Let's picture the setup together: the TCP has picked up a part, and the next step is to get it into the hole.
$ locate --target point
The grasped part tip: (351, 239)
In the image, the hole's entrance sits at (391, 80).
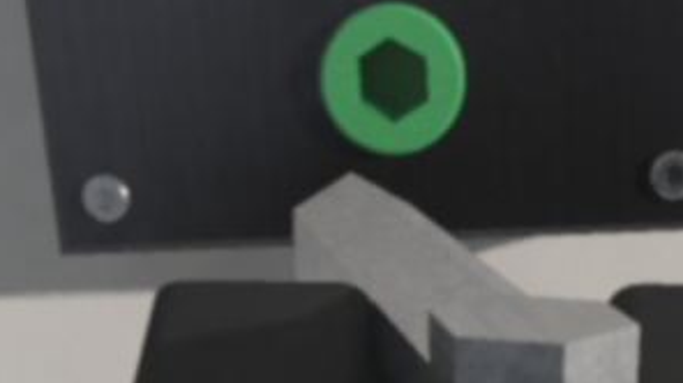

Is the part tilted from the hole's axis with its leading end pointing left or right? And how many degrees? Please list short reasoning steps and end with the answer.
Leading end at (351, 239)
20 mm back along its center line: (443, 333)
If it were straight, that would be at (308, 337)
The difference has a component of 134.1 px right
At about 25.46 px/mm, that's 134.1 / 25.46 = 5.3 mm
Its tail end leans asin(5.3 / 20) = 15° that way, so its leading end points left
=> left, 15°
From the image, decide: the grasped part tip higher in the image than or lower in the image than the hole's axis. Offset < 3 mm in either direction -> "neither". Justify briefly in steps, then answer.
Leading end at (351, 239), hole at (391, 80)
Gap along the axis ≈ 63.8 mm
Pushed straight in, it lands at (411, 104)
Its miss has a component of 23.8 px down in the image
Scale that way ≈ 11.58 px/mm
Offset = 23.8 / 11.58 = 2.1 mm
=> neither
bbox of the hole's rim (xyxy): [353, 38, 428, 121]
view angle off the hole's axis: 6°
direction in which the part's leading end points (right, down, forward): [-0.25, -0.35, 0.90]
